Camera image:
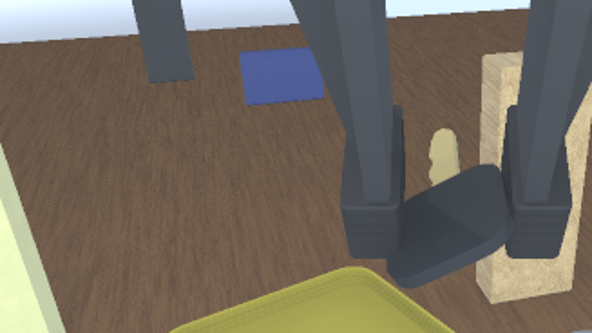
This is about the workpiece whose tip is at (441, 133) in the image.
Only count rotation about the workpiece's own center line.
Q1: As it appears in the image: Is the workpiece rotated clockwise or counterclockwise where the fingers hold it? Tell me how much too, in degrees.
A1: counterclockwise, 29°
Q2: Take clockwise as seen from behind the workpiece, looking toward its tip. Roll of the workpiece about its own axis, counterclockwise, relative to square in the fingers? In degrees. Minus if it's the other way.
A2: 29
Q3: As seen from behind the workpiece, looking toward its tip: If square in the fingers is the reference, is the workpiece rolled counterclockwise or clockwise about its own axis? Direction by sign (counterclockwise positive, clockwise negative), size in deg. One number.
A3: 29
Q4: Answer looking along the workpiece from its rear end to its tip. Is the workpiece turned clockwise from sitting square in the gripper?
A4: no
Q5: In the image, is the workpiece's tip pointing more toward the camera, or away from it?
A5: away
